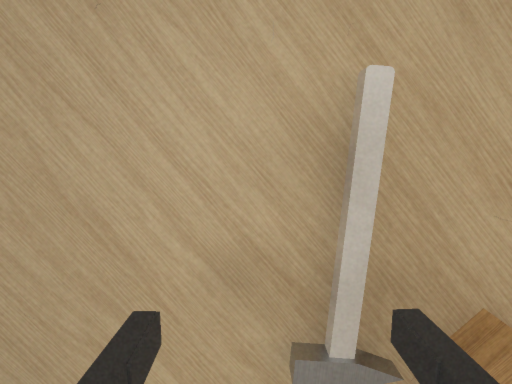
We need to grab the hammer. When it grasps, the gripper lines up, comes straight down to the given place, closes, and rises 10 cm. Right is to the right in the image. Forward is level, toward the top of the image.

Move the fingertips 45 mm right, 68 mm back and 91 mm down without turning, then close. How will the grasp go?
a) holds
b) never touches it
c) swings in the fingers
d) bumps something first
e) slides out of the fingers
a
